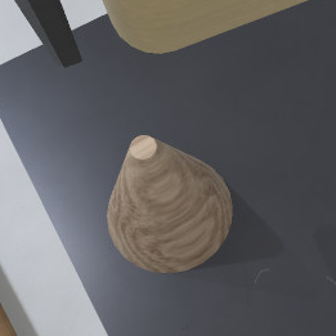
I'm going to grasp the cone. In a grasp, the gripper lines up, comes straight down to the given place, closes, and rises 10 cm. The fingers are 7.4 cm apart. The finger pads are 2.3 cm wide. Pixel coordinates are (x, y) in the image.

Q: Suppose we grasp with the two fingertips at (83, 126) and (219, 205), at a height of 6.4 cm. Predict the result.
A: It's held firmly, and lifts cleanly.
